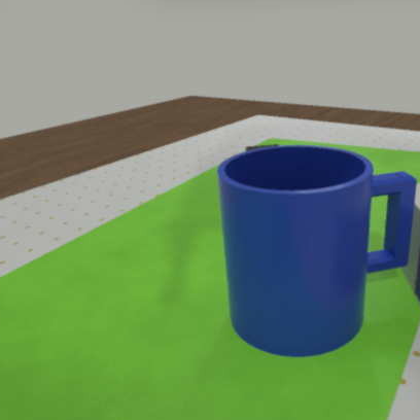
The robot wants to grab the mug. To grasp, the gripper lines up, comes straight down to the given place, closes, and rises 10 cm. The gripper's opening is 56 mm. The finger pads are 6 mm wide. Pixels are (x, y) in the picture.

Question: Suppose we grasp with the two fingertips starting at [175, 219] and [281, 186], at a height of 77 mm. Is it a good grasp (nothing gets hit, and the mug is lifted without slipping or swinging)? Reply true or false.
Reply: true
